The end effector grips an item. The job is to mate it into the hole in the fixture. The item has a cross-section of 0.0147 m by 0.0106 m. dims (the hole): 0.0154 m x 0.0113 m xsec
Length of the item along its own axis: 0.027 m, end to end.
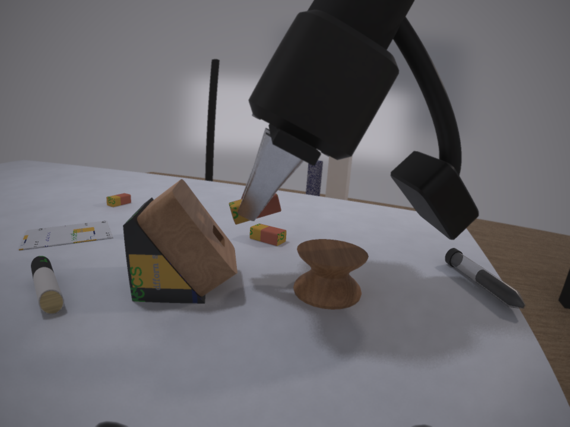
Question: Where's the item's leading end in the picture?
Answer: (231, 213)
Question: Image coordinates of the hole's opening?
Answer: (218, 235)
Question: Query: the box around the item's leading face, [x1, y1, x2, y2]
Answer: [228, 203, 235, 224]
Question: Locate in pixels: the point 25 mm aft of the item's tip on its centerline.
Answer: (273, 201)
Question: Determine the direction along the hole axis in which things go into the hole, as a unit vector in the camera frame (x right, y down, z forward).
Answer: [-0.82, 0.57, -0.01]
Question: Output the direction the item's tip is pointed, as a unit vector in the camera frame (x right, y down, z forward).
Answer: [-0.94, 0.28, -0.20]
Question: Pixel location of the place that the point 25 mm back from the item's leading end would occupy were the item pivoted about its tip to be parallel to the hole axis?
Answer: (268, 188)
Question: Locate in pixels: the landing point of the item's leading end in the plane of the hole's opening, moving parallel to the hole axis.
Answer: (212, 227)
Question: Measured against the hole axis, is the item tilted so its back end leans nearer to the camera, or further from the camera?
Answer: Further
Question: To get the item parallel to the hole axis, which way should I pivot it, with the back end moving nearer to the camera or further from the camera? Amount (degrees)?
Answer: Nearer, 10.0 deg
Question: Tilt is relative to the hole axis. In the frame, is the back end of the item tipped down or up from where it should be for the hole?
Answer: down
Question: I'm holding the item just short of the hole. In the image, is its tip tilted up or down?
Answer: Up
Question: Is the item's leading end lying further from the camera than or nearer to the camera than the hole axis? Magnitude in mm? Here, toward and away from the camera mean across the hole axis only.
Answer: Unclear from this view: somewhere between 4.0 mm nearer and 8.0 mm further. I'd look again from closer, or from another side.
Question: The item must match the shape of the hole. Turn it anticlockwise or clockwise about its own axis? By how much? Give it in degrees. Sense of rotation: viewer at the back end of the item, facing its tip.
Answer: Anticlockwise, 0.6 deg
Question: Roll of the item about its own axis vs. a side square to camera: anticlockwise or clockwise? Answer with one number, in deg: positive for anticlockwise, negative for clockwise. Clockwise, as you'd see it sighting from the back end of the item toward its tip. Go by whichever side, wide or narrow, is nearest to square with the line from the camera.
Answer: 14.0
